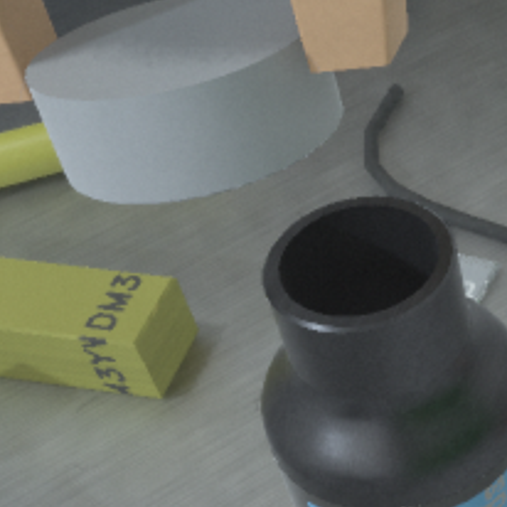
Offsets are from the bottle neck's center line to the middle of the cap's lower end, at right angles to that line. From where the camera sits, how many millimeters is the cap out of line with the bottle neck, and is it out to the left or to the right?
13 mm, to the left

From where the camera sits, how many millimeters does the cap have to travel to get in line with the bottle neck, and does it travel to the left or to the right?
13 mm, to the right

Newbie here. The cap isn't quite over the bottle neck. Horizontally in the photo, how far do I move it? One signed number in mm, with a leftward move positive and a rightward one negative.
-13 mm

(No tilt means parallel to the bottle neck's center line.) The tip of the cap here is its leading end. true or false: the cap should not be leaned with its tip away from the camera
false

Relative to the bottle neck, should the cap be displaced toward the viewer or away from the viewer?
Away from the viewer

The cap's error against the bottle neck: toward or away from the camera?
Toward
